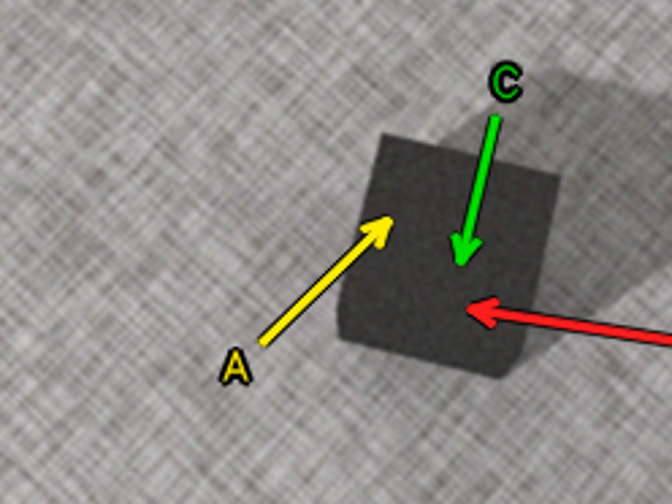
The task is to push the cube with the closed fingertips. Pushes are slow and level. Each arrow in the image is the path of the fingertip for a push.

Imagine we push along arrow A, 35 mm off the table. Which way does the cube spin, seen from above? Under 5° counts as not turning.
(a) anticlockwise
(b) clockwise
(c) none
b
